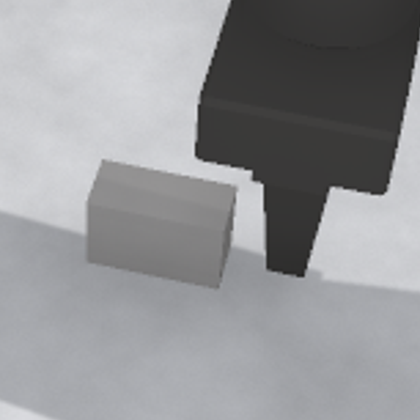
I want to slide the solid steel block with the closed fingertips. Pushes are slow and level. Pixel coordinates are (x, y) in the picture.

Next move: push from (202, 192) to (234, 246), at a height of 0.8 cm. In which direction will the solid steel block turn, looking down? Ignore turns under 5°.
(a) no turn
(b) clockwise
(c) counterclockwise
b
